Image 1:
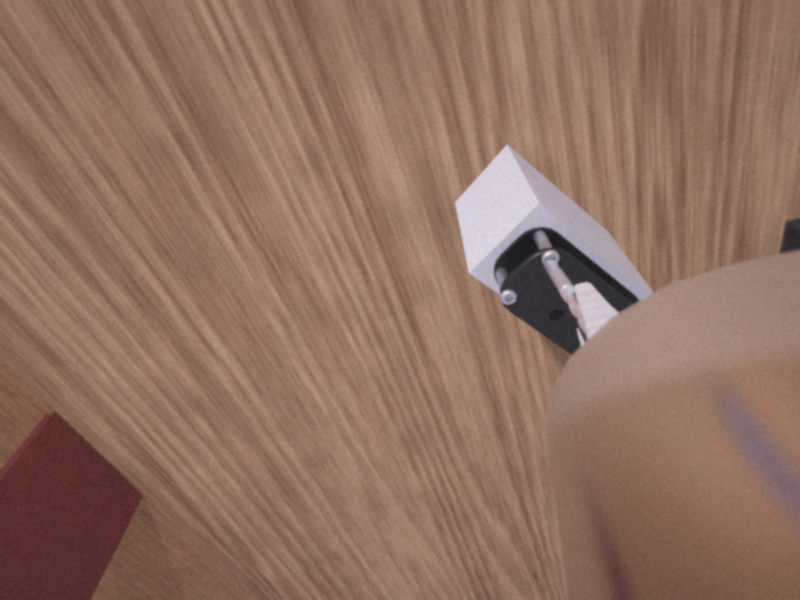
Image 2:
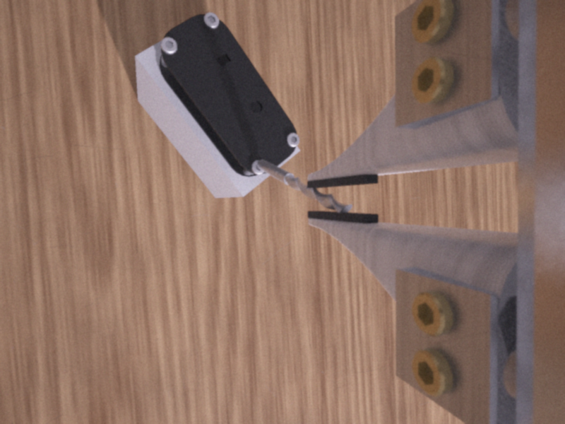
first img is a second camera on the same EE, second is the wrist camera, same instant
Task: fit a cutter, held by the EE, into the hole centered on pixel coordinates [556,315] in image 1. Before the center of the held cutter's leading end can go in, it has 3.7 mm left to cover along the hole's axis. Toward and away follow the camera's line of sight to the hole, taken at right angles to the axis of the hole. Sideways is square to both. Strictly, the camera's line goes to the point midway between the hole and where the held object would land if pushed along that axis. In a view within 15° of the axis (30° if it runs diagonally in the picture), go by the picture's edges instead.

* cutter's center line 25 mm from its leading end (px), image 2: (282, 175)
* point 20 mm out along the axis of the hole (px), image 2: (270, 94)
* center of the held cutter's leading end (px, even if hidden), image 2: (261, 164)
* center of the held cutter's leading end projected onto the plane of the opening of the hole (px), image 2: (259, 165)
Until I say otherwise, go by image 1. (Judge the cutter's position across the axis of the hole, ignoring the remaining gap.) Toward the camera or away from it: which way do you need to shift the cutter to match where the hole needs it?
Away
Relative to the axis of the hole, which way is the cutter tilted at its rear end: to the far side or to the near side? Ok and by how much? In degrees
16° to the near side
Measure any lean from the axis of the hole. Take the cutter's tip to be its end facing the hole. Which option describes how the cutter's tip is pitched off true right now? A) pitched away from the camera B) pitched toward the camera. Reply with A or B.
A
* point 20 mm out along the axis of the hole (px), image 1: (569, 346)
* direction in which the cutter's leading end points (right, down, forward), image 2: [-0.41, -0.30, 0.86]
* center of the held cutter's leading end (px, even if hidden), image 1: (550, 265)
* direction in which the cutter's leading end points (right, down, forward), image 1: [0.10, -0.33, 0.94]
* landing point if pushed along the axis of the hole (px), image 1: (548, 260)
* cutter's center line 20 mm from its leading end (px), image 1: (560, 280)
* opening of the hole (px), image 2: (256, 106)
